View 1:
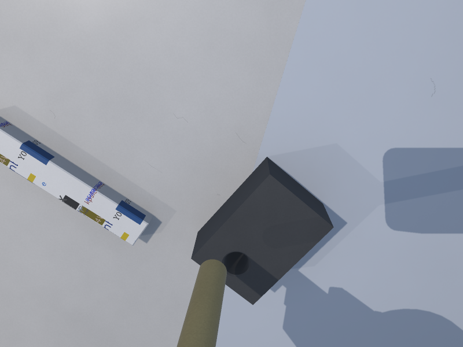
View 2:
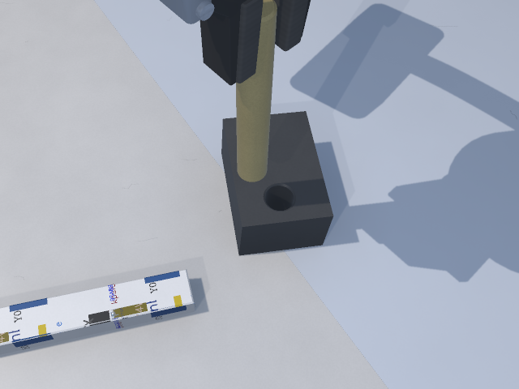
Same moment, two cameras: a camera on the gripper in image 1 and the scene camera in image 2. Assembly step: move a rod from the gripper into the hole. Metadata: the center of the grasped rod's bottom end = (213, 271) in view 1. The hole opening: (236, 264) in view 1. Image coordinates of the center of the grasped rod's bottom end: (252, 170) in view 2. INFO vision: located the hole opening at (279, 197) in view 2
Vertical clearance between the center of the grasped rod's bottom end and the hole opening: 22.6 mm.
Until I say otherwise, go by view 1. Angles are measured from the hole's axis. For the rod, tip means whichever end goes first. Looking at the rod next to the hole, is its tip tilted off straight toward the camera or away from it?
Its tip is tilted off away from the camera.

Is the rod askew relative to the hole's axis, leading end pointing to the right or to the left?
Right

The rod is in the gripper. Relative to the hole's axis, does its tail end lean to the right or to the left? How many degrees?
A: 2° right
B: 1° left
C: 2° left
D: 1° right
C

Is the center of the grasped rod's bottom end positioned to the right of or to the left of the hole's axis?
Left

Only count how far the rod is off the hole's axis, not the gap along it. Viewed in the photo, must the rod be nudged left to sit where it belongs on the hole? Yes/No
No

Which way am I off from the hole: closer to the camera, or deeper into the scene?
Closer to the camera.

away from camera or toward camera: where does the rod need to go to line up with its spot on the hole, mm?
away from camera, 9.0 mm
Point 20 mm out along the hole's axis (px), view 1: (235, 287)
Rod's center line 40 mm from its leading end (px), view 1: (200, 329)
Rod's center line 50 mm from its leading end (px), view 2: (253, 90)
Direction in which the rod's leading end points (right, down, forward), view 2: [-0.02, 0.51, 0.86]
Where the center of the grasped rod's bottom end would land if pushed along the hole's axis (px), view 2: (248, 198)
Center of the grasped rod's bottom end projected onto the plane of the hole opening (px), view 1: (216, 246)
